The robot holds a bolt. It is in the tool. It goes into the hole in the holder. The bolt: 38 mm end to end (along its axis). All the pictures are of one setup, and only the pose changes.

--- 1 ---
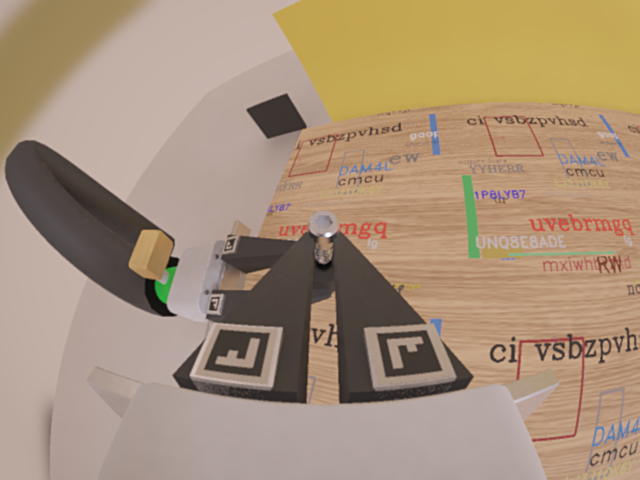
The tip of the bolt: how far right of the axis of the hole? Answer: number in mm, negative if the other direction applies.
0.0
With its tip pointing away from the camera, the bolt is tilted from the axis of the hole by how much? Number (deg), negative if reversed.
0.0

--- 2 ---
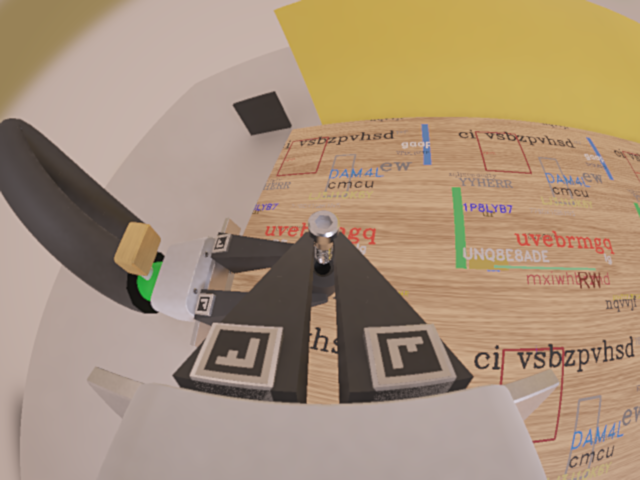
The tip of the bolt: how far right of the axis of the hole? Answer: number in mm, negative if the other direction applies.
-0.9
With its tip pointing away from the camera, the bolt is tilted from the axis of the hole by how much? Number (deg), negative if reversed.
1.6

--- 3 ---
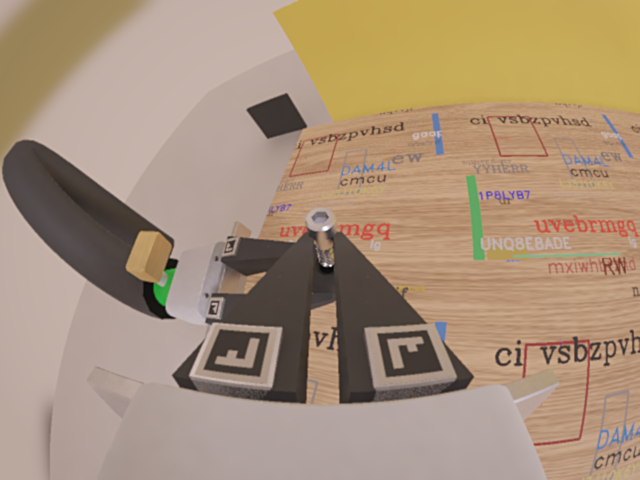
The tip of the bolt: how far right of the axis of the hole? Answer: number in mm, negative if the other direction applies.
0.0
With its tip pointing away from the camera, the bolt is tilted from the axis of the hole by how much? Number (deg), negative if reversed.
-7.8
